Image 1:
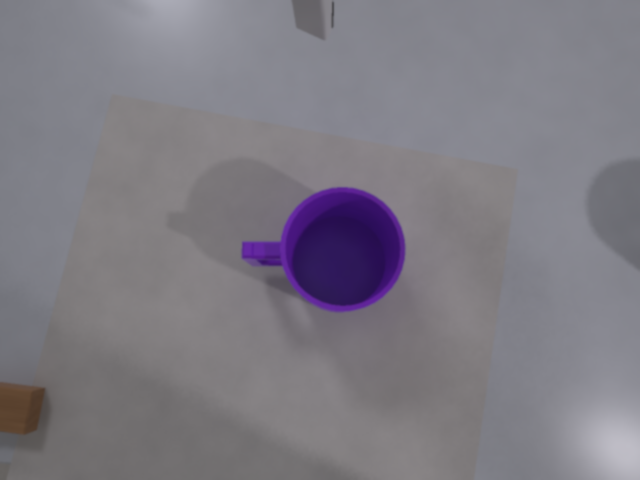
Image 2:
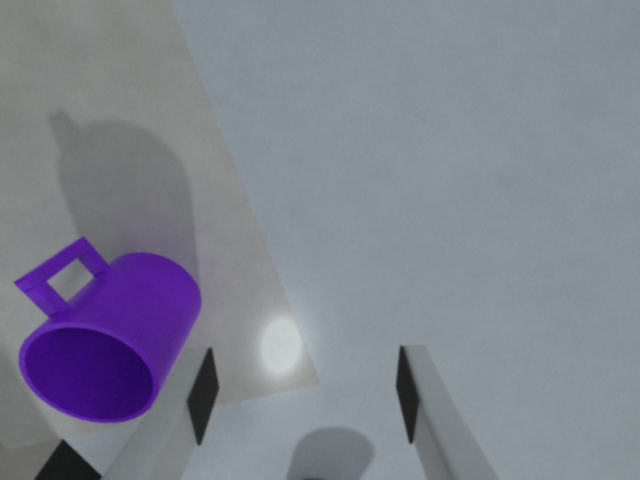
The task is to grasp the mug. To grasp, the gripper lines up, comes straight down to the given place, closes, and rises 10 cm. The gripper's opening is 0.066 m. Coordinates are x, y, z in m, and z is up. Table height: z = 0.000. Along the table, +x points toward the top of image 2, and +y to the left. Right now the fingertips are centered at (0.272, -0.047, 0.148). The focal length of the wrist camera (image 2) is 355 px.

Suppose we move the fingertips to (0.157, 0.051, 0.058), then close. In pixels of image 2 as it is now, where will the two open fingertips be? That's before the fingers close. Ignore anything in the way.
(134, 392) and (224, 391)

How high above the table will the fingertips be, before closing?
0.058 m

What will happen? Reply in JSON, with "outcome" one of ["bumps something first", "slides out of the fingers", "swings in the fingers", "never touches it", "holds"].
{"outcome": "bumps something first"}
